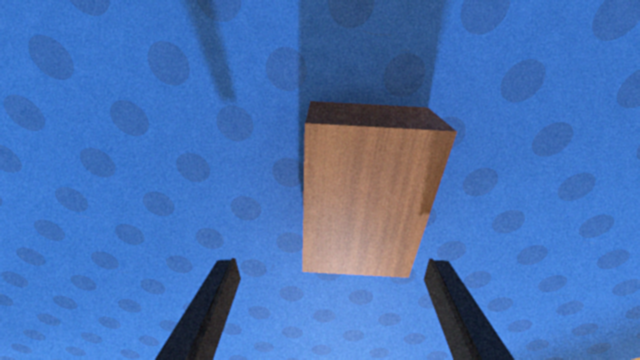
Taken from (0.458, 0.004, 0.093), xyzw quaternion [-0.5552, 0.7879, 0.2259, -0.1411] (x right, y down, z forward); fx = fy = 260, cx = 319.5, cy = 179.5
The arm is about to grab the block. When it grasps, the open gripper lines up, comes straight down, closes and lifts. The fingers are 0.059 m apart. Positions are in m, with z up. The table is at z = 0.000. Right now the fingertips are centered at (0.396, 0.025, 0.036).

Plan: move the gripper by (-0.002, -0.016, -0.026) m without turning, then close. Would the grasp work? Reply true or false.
true

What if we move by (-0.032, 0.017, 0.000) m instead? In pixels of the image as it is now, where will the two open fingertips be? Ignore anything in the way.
(240, 330) and (393, 332)

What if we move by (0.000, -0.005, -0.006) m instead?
(257, 251) and (436, 251)

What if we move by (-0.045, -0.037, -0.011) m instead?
(379, 298) and (528, 300)

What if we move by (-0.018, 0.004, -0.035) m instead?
(271, 235) and (398, 235)
